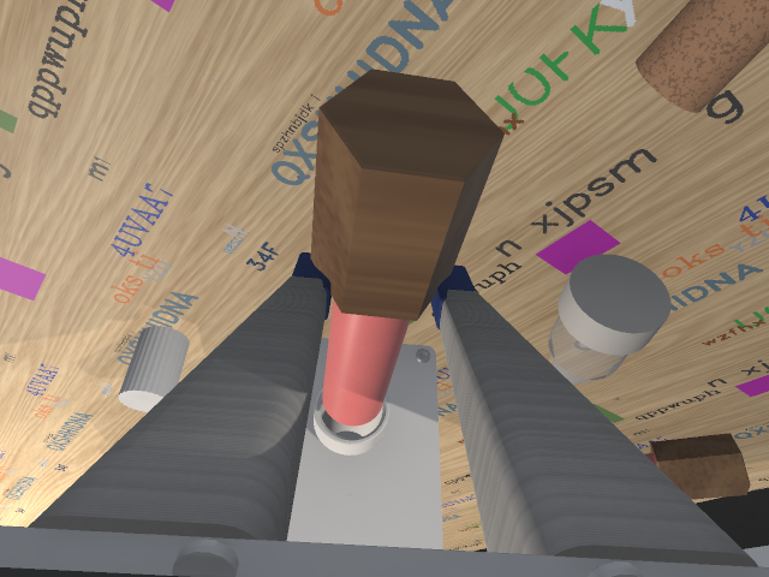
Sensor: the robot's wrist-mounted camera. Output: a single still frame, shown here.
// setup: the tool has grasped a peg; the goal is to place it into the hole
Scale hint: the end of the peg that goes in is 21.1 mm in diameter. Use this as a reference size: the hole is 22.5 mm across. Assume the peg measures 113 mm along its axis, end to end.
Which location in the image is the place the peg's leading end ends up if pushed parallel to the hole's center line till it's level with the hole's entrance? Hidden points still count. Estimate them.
(351, 407)
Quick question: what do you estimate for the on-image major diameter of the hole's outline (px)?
63 px
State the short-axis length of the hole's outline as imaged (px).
58 px
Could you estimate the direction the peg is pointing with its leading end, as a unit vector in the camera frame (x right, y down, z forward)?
[-0.14, 0.60, 0.79]
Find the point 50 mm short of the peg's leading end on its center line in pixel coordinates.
(370, 315)
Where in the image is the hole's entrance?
(351, 407)
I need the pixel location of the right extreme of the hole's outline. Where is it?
(382, 410)
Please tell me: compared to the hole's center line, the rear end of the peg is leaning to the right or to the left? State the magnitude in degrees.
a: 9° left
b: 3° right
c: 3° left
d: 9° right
b
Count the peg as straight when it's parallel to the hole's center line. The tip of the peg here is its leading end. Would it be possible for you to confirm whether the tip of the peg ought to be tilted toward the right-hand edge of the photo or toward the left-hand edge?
It ought to be tilted toward the right-hand edge.
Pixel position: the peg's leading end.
(353, 396)
